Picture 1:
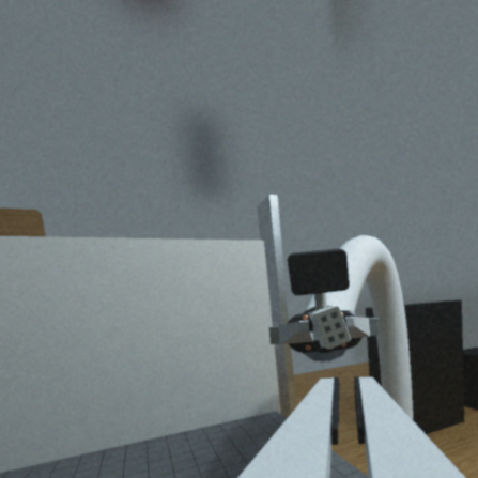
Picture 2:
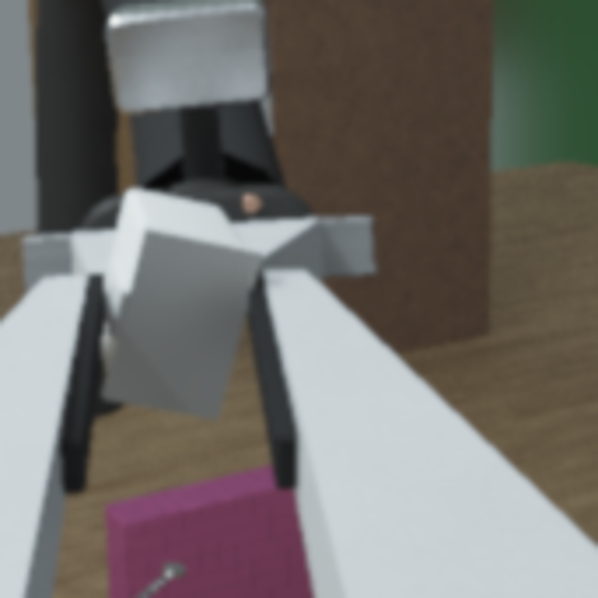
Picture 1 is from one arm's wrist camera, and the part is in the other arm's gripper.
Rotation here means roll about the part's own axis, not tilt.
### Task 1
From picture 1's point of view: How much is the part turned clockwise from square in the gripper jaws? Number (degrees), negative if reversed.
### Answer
-15
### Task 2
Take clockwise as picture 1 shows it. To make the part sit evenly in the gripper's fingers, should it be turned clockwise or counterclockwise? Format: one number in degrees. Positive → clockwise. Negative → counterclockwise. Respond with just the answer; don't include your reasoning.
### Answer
15
